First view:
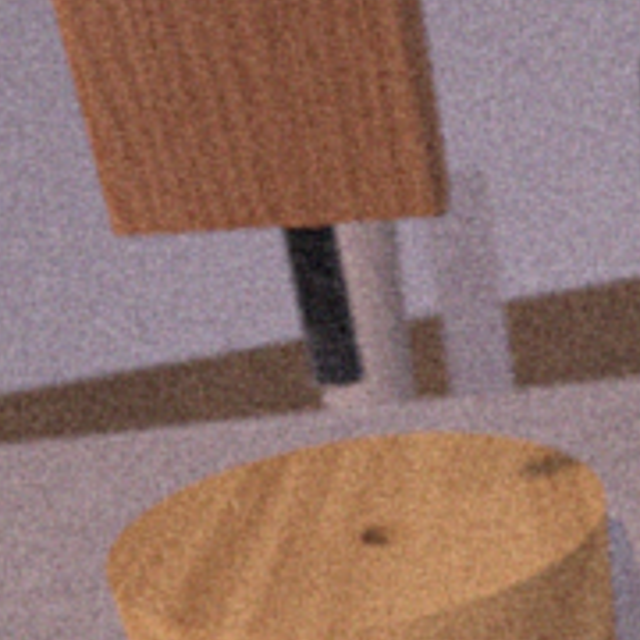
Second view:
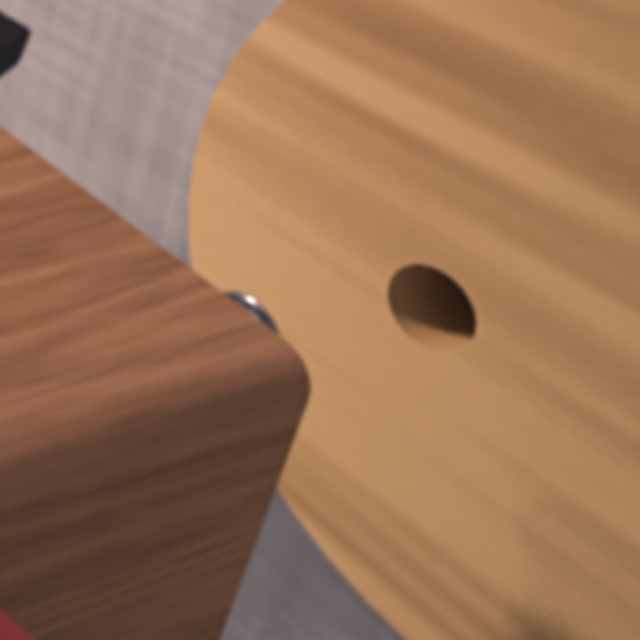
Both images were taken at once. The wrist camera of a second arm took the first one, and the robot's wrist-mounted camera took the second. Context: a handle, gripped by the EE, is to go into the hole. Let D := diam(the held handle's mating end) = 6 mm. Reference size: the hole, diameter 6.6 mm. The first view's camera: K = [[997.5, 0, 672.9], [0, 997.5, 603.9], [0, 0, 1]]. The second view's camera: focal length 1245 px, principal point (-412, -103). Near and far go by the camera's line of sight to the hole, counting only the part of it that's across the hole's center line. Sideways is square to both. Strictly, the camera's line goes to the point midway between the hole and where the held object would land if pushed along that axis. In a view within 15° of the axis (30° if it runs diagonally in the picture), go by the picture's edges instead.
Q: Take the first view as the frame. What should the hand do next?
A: Move the handle 1.8 mm right and 1.3 mm to the far side. Then push it straight in.
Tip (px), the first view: (339, 381)
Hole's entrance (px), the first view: (387, 534)
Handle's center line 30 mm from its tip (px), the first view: (276, 68)
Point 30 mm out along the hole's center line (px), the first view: (336, 275)
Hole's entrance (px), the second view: (430, 308)
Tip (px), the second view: (246, 332)
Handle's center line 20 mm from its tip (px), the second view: (32, 400)
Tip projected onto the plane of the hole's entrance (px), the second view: (418, 278)
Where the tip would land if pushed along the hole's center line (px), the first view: (372, 541)
